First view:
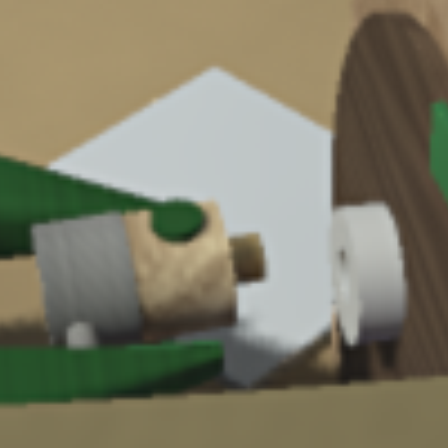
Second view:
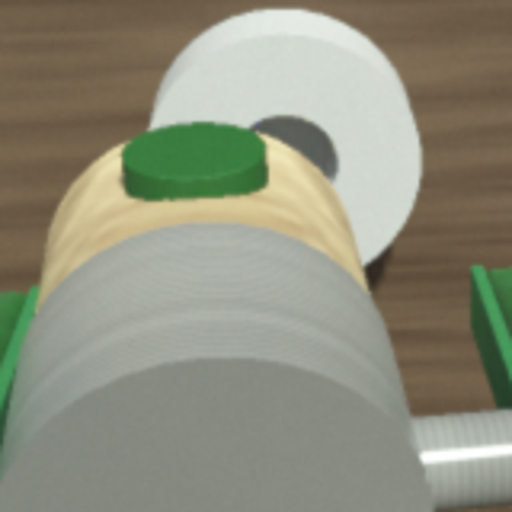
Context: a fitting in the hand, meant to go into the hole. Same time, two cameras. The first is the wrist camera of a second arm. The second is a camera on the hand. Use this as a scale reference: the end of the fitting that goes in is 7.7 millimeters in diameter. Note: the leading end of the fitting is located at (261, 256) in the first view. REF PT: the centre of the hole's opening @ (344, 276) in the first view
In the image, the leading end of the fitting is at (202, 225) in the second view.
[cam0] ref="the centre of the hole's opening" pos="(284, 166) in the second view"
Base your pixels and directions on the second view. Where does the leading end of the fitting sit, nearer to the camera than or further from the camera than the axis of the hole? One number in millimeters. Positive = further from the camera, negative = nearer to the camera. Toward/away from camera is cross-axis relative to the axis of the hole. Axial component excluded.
-0.2

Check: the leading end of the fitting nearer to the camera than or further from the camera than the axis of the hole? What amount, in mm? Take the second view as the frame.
0.2 mm nearer

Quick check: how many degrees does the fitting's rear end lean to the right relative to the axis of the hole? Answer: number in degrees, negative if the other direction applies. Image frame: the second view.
3

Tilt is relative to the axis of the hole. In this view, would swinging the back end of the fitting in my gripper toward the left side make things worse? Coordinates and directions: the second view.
No

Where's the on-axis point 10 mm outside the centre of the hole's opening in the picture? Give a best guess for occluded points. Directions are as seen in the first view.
(279, 283)

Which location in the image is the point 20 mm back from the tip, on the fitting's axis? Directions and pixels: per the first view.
(133, 277)

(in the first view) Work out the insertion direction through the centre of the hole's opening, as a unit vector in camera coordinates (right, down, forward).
[0.99, -0.08, 0.14]

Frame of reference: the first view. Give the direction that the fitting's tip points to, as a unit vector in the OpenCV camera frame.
[0.98, -0.15, 0.16]

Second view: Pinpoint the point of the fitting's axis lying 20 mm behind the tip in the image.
(209, 384)

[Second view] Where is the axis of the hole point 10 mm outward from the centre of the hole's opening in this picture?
(287, 219)

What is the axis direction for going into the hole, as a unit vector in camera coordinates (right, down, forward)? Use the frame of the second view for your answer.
[-0.13, -0.39, 0.91]

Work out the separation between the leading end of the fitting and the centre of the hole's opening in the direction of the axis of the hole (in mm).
11.8

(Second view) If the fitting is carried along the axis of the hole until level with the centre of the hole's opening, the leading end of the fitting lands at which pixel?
(207, 162)

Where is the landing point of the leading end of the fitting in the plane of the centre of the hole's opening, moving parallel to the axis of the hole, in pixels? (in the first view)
(336, 248)

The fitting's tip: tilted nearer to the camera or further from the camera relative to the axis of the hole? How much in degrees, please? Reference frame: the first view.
1° further

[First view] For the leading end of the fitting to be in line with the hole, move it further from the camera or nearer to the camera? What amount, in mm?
3.8 mm nearer

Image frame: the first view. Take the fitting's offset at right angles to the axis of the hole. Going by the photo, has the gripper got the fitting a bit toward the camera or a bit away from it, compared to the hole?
A bit away from the camera, 3.8 mm.
